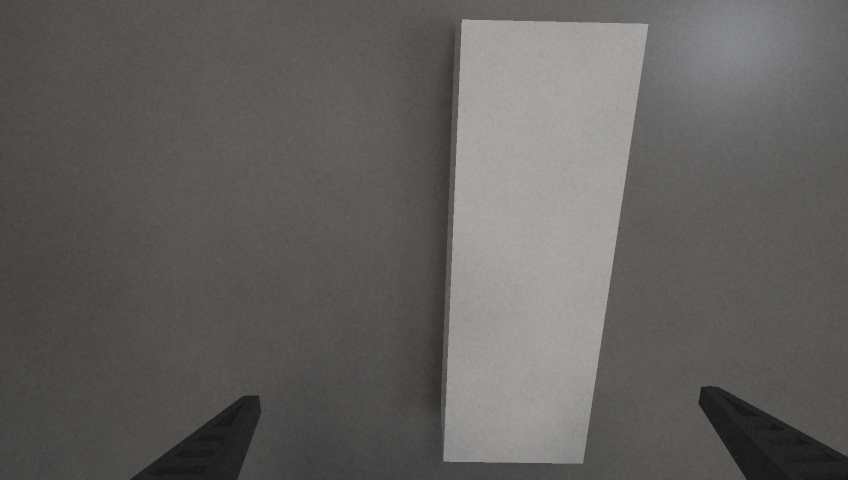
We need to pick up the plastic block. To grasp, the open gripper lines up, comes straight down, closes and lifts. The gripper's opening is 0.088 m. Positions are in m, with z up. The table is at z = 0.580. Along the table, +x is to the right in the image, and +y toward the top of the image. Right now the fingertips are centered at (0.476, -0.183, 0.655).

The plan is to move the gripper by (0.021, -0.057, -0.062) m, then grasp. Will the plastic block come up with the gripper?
Yes.
